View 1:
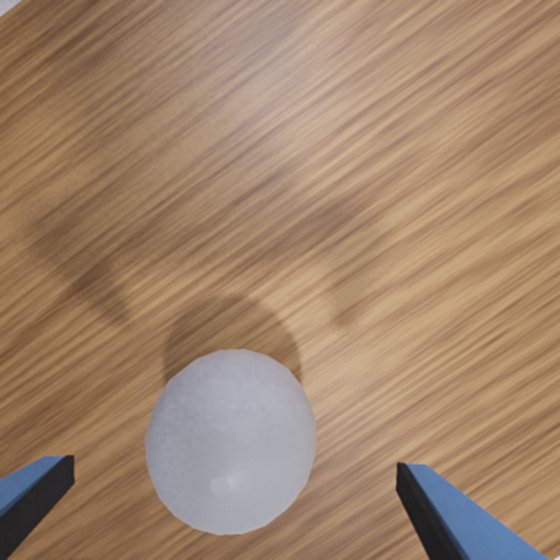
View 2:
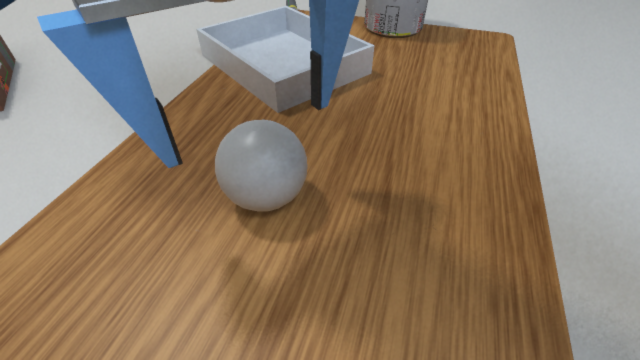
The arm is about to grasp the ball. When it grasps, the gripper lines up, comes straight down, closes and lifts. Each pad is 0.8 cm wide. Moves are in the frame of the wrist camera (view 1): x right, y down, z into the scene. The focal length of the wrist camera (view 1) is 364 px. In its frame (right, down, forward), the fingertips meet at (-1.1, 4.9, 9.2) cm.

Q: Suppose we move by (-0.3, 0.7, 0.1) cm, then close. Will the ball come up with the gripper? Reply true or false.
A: false
